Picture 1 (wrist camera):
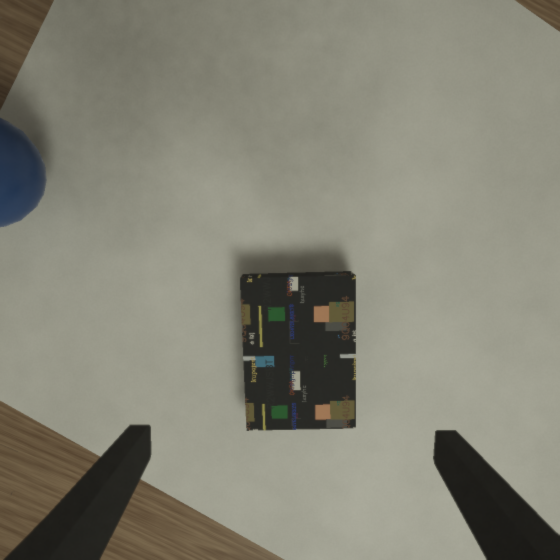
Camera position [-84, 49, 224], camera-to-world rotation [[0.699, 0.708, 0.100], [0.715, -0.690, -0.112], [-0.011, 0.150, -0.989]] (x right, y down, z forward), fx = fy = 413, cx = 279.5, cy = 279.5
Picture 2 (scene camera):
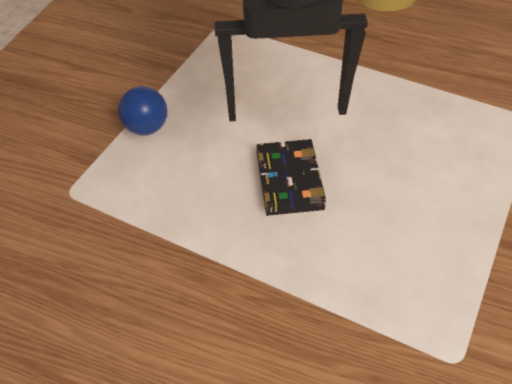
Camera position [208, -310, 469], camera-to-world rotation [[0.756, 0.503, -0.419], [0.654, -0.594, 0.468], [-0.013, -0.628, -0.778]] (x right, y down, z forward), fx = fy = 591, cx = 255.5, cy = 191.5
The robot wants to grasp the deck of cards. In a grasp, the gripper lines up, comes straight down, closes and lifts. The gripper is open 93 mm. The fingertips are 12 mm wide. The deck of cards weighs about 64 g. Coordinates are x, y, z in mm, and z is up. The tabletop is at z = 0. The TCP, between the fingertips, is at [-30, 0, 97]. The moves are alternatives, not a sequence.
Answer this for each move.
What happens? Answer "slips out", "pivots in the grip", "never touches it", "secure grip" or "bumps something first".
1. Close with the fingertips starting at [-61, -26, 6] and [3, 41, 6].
secure grip
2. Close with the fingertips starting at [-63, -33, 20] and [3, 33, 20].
never touches it
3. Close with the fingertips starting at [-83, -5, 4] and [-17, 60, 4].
secure grip
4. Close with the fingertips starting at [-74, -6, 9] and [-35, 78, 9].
slips out
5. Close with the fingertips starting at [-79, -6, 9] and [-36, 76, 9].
slips out
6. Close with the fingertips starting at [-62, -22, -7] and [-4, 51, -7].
bumps something first
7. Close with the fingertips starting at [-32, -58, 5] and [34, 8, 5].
secure grip
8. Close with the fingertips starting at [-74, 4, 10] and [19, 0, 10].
bumps something first
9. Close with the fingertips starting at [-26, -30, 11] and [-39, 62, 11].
bumps something first
